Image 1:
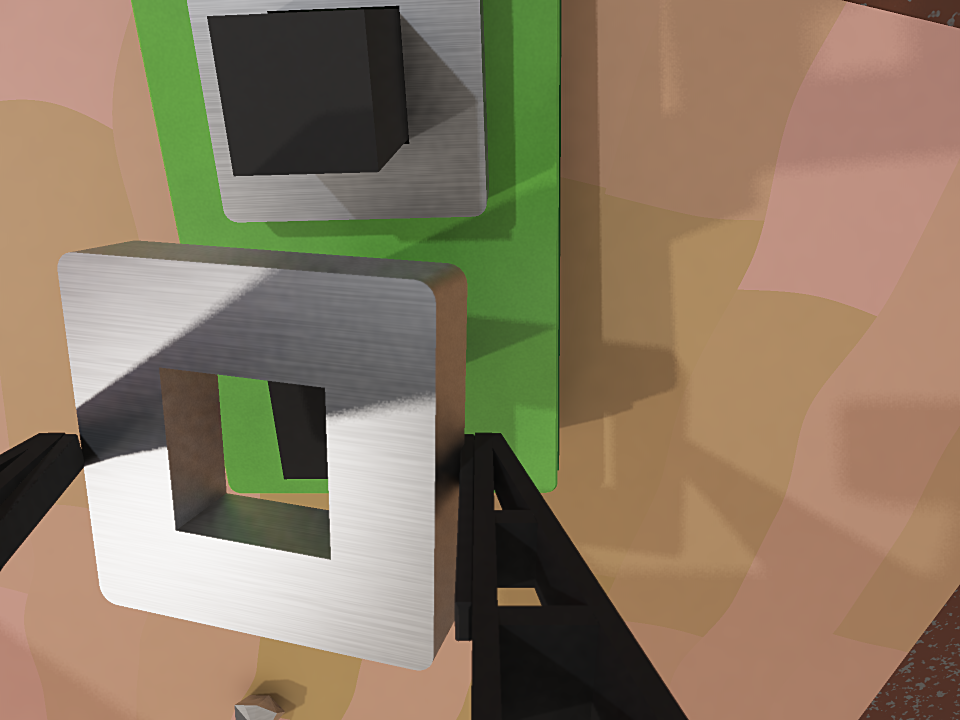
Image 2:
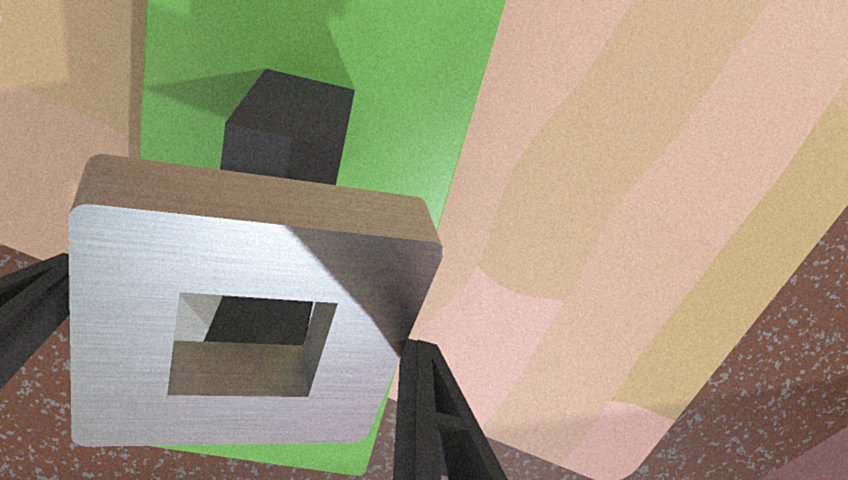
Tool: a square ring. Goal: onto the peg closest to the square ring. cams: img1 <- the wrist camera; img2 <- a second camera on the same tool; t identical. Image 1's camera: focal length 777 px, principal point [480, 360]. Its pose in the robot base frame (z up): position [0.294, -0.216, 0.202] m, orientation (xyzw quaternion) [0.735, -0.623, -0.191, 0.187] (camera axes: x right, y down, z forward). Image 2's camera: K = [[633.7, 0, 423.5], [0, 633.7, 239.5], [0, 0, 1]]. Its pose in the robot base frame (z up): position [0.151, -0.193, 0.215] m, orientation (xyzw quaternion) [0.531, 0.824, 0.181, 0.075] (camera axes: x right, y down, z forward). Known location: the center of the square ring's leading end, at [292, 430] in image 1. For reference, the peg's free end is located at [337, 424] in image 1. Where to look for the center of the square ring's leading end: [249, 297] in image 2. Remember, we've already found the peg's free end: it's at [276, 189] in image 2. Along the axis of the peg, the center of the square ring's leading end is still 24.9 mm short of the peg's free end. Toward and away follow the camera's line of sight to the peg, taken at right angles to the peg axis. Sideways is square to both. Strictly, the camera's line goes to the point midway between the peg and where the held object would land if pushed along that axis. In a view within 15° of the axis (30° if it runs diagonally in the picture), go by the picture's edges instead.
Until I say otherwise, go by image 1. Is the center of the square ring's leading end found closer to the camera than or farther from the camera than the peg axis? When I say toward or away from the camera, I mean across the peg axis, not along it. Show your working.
Image 1: leading end at [292, 430], peg at [337, 424]
Image 2: leading end at [249, 297], peg at [276, 189]
Let g be the gap along the axis, d the offset away from image 1's camera, and s the offset to the right in image 1
s ≈ -6.7 mm
In image 1 it looks 3.7 mm out along the axis: 0.53 g + 0.85 d + 0.03 s = 3.7
In image 2 it looks 22.1 mm out along the axis: 0.44 g - 0.85 d - 0.28 s = 22.1
Solving: g = 24.9 mm, d = -10.9 mm
=> closer
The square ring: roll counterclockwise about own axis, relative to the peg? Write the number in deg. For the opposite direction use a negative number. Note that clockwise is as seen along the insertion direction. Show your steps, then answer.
Across its leading end, its midline runs from [283, 250] to [300, 588]
Matched to the peg, that would run from [277, 250] to [306, 589]
So it's rolled about 2° clockwise
=> -2
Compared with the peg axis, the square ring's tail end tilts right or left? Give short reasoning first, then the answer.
Leading end at [292, 430]
10 mm back along its center line: [259, 454]
If it were straight, that would be at [274, 463]
The difference has a component of 18.0 px left
At about 6.76 px/mm, that's 18.0 / 6.76 = 2.7 mm
Its tail end leans asin(2.7 / 10) = 16° that way, so its leading end points right
=> left
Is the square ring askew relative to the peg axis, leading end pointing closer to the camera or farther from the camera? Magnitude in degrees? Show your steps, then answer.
Leading end at [292, 430]
10 mm back along its center line: [259, 454]
If it were straight, that would be at [274, 463]
The difference has a component of 0.8 px closer to the camera
At about 5.5 px/mm, that's 0.8 / 5.5 = 0.1 mm
Its tail end leans asin(0.1 / 10) = 1° that way, so its leading end points farther from the camera
=> 1° farther
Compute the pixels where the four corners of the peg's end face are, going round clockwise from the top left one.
[265, 367], [396, 365], [406, 478], [283, 479]
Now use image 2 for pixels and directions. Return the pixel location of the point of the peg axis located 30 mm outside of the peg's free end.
[249, 256]
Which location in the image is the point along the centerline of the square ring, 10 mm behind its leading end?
[250, 334]
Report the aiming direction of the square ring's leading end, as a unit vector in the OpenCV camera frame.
[-0.22, -0.63, 0.75]
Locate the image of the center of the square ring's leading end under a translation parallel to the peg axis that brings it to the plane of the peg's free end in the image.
[270, 238]
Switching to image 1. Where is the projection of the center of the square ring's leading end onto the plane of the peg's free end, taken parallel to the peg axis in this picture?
[328, 366]
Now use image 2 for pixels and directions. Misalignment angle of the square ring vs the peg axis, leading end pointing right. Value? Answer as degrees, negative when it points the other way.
-14
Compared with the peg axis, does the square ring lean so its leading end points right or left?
left
